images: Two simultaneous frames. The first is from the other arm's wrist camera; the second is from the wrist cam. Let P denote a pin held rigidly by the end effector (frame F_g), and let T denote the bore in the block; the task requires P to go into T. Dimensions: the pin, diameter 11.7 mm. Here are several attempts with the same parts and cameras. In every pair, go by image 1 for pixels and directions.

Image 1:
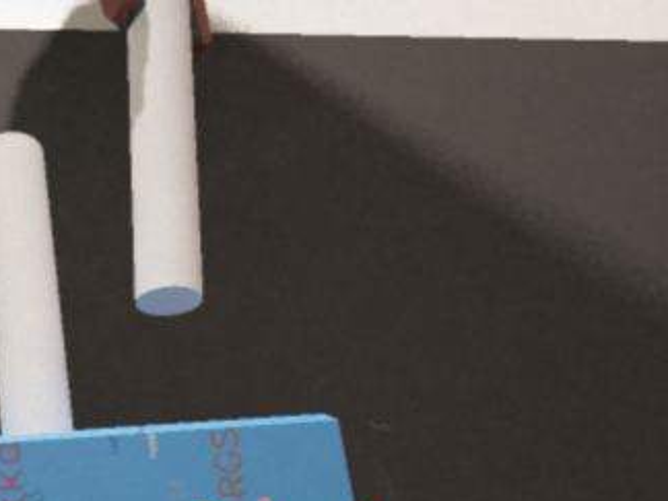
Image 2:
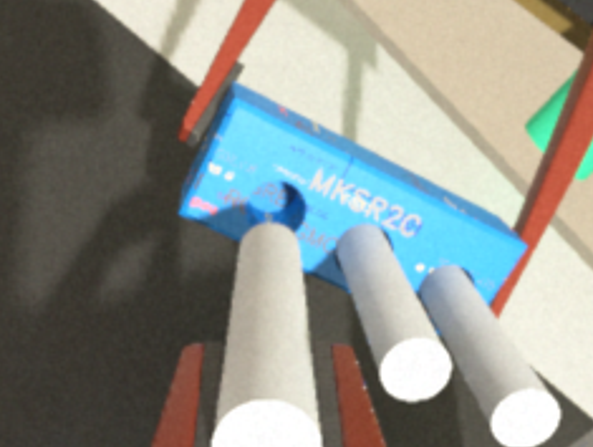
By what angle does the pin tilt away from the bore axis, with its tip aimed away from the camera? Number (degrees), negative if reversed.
0.9
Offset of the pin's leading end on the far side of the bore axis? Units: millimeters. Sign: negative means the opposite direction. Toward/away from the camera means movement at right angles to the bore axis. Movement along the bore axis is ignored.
1.8
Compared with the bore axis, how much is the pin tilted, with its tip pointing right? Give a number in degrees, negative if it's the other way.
-5.6
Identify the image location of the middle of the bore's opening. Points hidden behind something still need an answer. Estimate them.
[175, 453]

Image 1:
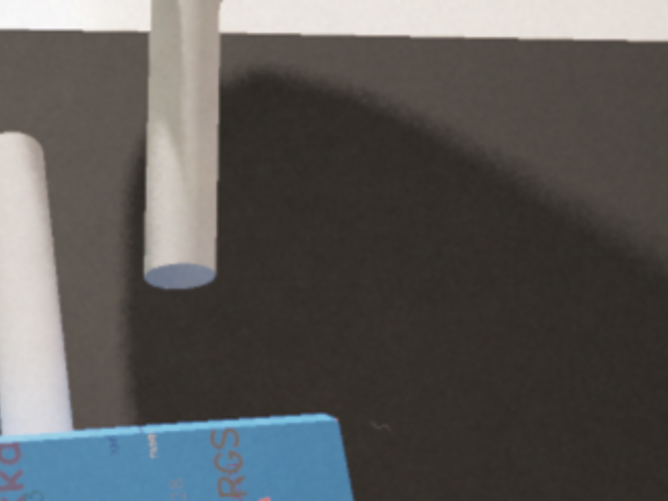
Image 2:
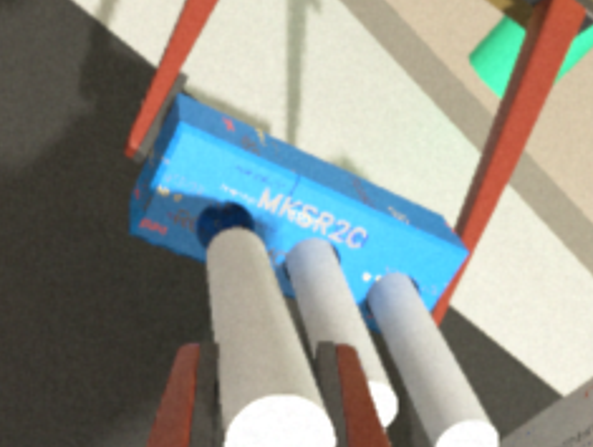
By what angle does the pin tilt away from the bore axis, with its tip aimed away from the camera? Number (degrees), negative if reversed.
7.3
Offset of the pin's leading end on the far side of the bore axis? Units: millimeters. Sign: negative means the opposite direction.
-4.9
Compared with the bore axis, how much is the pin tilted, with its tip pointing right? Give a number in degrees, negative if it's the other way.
-9.1
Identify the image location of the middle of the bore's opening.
[175, 453]

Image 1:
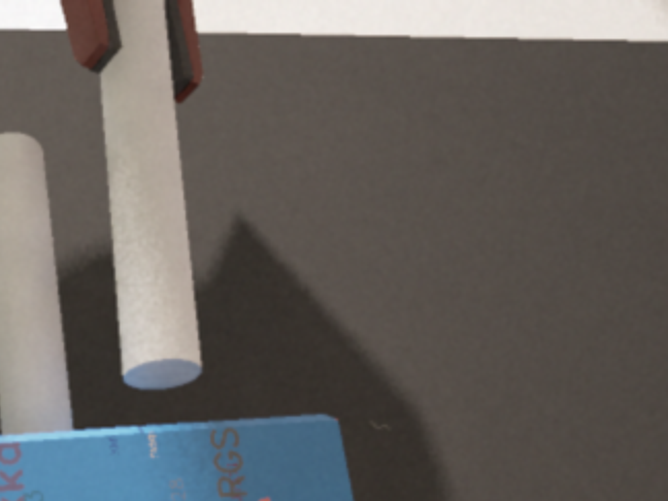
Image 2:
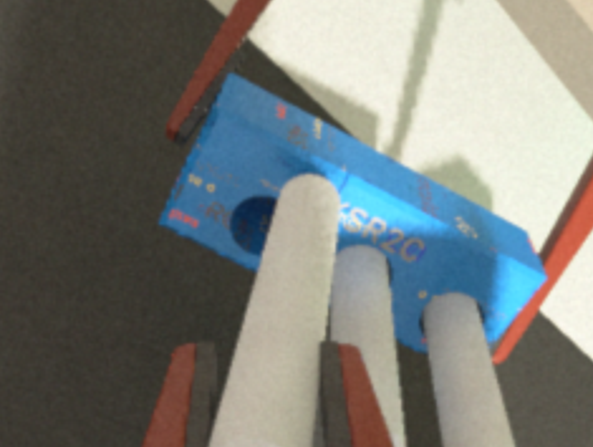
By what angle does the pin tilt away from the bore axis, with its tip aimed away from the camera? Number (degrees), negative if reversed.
-1.5
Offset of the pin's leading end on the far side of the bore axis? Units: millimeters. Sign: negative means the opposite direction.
-13.3
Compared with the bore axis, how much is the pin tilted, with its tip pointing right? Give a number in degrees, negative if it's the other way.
-2.6
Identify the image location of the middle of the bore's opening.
[175, 453]

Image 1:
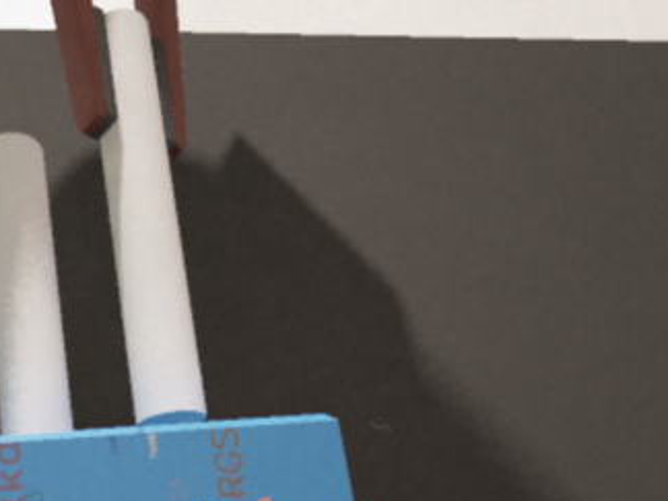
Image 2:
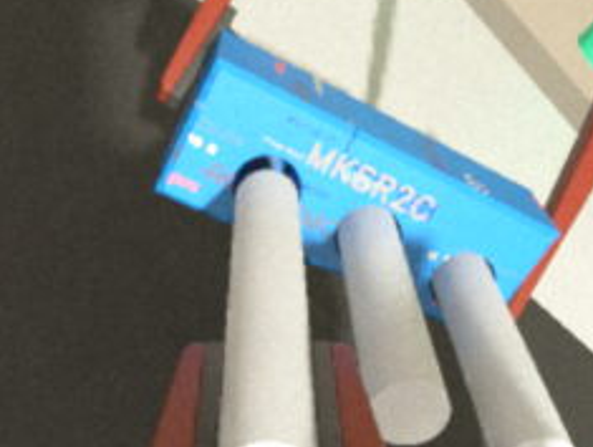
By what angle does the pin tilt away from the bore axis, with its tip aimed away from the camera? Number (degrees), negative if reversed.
0.0
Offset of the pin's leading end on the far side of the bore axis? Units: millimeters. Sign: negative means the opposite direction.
0.0
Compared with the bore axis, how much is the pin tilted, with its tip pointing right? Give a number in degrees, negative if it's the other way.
0.0
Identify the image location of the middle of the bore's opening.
[175, 453]

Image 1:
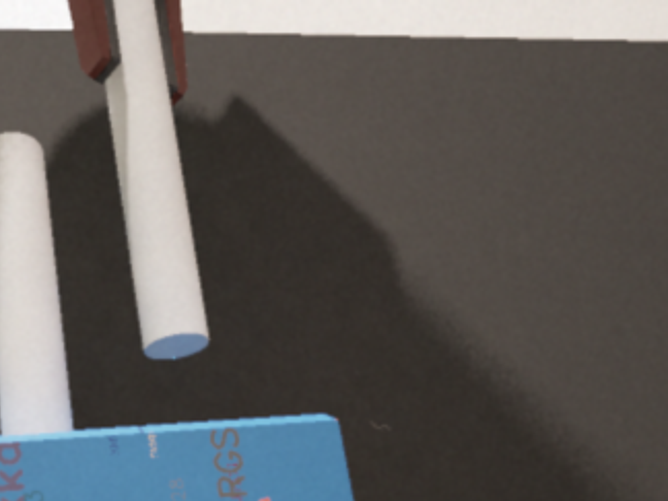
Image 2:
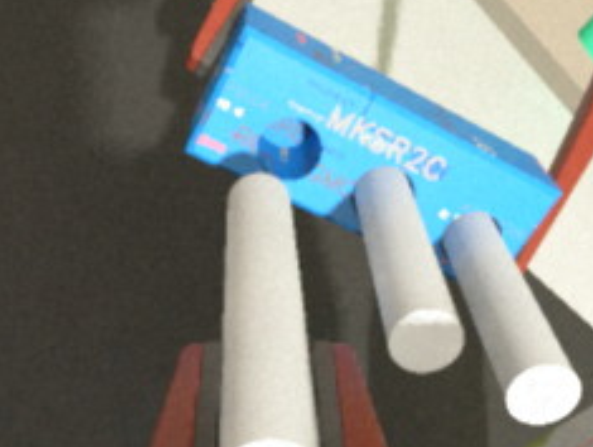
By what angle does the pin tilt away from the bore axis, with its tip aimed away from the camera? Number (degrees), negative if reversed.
1.3
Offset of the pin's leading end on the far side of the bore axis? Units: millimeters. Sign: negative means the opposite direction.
6.2
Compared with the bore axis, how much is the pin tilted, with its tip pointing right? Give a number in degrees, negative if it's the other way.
0.5
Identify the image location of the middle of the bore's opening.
[175, 453]

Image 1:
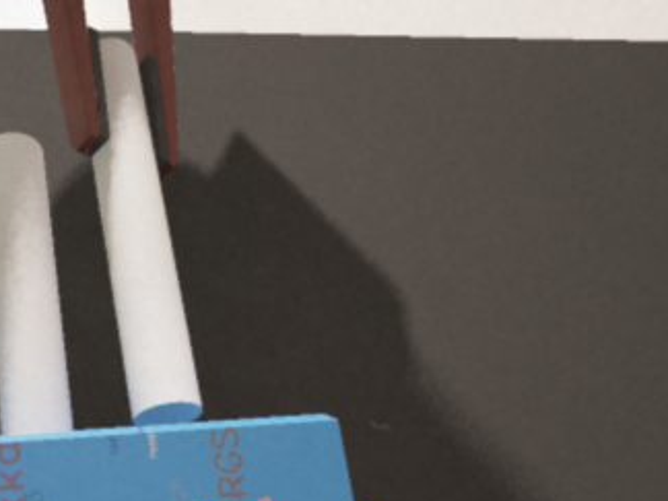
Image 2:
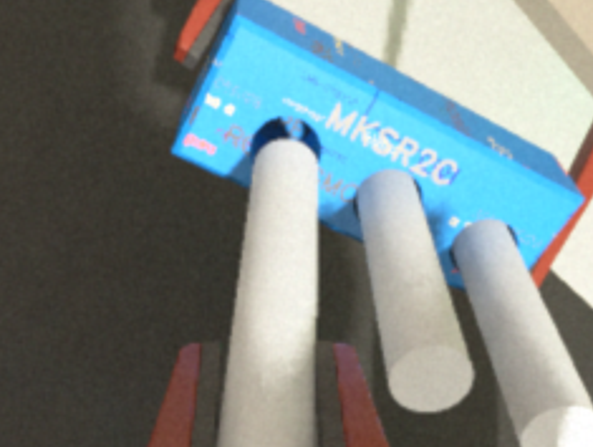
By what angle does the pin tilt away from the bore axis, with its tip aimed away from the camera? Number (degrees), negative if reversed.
-5.0
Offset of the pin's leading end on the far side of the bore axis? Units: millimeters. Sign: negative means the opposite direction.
0.5
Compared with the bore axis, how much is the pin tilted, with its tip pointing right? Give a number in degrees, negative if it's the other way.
1.7
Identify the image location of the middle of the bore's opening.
[175, 453]
